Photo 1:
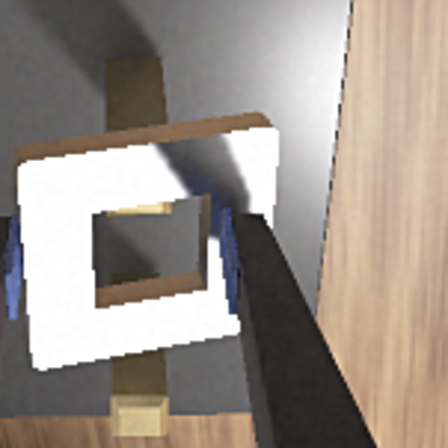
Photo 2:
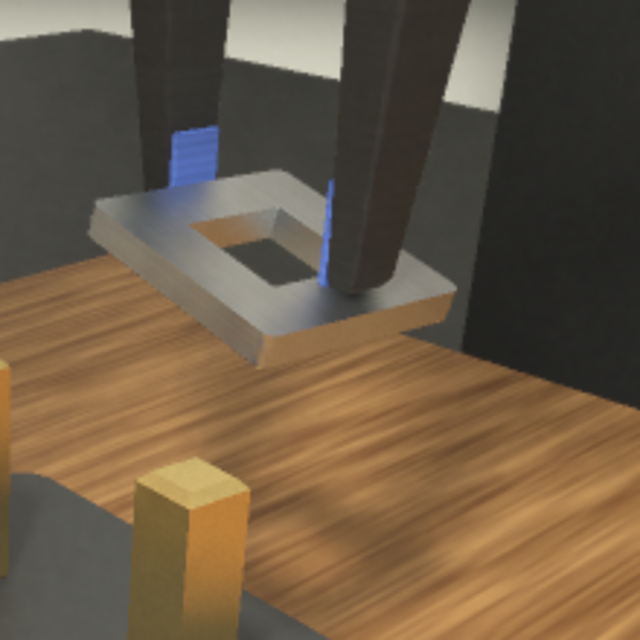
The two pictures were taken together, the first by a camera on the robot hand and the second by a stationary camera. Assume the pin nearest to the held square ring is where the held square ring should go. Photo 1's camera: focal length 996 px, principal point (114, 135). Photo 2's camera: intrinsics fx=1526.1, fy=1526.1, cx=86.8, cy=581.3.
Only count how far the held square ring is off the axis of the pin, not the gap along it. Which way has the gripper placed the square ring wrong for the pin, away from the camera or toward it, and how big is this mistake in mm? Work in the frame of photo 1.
Toward the camera, 13.8 mm.
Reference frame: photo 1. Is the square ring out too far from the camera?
No
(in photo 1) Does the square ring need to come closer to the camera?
No.
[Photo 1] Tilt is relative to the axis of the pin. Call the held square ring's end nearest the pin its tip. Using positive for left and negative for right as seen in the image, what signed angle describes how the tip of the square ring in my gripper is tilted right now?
13.7°
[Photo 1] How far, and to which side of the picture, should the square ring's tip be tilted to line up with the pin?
13.7° to the right
